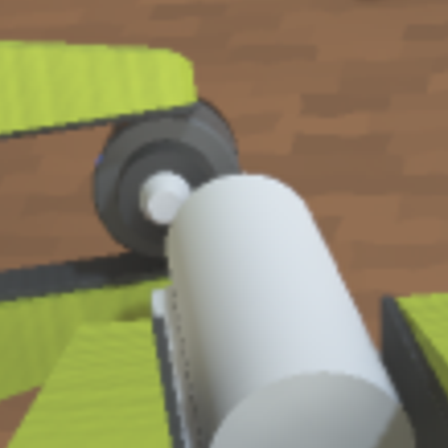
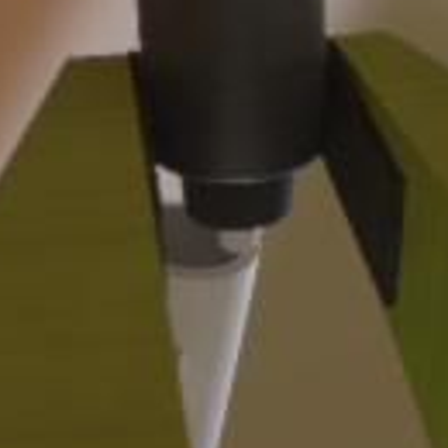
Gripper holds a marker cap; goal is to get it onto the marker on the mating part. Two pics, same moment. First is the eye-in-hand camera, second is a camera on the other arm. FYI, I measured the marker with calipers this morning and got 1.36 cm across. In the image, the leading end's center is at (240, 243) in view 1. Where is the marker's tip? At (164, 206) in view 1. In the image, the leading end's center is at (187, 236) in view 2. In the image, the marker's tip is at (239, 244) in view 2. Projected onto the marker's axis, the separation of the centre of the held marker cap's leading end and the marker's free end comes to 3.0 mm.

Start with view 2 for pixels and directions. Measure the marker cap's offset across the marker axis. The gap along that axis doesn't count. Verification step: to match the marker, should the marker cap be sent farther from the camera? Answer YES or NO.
NO
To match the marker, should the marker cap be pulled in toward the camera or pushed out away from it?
Pulled in
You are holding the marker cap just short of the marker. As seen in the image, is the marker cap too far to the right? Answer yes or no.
No
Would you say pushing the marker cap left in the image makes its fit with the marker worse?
Yes
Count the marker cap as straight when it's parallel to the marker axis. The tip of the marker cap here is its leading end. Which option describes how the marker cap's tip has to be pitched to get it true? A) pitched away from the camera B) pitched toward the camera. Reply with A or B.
A
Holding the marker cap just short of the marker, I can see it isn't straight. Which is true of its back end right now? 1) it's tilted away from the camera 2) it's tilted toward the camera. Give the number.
1
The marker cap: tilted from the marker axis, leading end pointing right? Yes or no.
yes
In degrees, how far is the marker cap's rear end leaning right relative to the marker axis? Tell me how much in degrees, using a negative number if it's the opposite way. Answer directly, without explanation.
-11
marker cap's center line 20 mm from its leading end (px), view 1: (263, 310)
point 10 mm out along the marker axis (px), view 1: (162, 221)
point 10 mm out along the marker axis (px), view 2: (241, 315)
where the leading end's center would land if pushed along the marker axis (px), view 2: (186, 215)
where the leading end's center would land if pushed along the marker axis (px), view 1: (240, 238)
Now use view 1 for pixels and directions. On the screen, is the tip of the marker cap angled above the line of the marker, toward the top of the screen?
Yes
